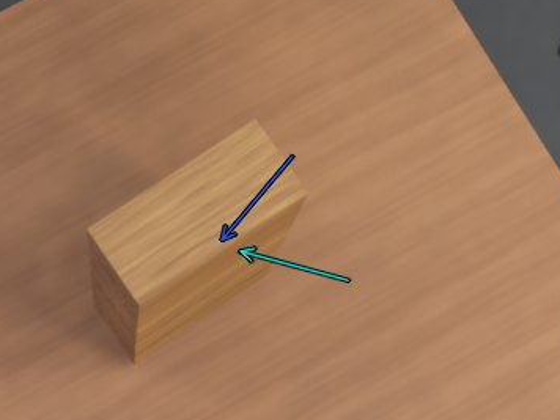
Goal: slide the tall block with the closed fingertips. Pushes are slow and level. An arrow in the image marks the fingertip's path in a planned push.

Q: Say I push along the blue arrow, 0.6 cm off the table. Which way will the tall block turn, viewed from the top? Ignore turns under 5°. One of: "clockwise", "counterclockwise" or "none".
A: none
